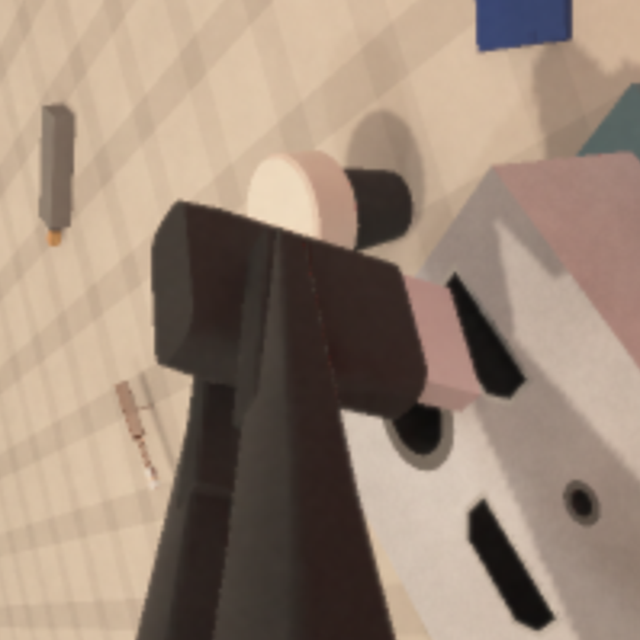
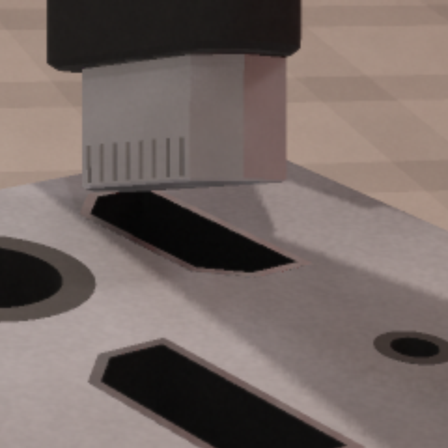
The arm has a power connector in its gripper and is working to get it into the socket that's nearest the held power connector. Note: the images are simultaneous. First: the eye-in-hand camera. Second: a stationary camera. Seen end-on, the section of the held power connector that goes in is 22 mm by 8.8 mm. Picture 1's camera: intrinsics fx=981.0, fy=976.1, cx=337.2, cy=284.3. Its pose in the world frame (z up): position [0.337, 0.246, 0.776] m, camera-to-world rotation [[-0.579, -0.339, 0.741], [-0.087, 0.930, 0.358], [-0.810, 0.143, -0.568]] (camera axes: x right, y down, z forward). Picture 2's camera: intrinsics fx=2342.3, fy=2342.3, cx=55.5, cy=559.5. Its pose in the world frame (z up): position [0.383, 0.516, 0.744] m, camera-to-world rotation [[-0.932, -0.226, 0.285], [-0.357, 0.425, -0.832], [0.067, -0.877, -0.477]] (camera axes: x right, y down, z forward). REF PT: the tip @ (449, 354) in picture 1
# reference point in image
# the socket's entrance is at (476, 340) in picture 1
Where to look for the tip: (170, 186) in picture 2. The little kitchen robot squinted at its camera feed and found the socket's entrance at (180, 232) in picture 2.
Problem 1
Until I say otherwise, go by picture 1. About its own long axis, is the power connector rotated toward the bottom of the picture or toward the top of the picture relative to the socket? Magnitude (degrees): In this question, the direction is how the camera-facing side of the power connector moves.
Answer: 0.0 degrees
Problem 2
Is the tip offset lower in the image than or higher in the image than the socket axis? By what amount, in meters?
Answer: 0.0012 m lower
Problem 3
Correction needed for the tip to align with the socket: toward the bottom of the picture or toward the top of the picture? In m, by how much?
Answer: 0.0012 m up
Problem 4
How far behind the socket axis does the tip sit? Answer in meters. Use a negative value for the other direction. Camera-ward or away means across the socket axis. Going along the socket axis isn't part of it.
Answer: 0.0017
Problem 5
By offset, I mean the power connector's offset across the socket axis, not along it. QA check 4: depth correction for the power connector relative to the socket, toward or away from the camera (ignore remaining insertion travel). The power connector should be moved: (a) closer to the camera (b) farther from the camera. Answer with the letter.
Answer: a
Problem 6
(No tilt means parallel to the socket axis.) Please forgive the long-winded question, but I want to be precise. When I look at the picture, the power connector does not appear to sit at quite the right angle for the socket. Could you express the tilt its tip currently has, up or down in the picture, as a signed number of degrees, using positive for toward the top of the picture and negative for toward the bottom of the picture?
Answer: -22.8°
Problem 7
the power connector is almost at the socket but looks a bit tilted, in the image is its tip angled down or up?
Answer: its tip is angled down.
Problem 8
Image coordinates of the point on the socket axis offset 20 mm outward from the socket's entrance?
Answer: (383, 363)
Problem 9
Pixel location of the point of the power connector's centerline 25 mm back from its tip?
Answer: (322, 320)
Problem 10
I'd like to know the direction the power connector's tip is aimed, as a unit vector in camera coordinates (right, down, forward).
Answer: [0.83, 0.24, 0.50]
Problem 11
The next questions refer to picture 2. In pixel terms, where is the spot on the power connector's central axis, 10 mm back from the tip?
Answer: (170, 78)
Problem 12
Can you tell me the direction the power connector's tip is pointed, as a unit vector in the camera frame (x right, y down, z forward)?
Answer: [0.00, 0.99, 0.11]
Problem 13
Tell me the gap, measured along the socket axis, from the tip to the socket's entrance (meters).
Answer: 0.0050
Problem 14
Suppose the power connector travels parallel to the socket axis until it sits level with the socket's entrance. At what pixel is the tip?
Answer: (165, 236)
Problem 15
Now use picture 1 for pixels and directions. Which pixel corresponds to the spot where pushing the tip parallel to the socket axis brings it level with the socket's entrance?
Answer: (471, 349)
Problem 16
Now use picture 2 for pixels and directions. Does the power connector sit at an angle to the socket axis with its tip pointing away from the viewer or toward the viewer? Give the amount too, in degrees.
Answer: 22.1 degrees toward
